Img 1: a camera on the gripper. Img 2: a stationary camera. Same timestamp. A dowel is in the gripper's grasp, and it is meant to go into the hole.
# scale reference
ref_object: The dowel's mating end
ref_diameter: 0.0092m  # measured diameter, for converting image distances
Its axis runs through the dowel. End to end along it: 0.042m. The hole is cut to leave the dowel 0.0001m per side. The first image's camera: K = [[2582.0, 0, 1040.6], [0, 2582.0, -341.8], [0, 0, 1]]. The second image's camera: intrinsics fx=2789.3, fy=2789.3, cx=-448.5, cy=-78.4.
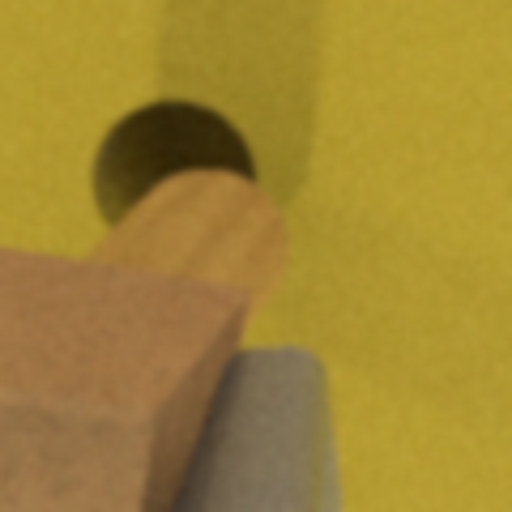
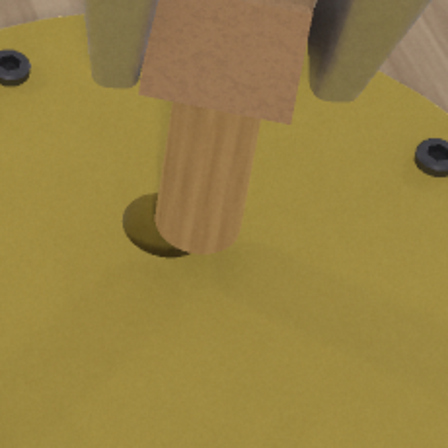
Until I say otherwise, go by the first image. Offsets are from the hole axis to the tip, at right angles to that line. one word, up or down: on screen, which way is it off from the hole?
down
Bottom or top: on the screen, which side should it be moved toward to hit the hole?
top
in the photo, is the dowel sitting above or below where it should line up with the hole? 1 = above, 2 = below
2
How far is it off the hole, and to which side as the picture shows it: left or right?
3 mm to the right
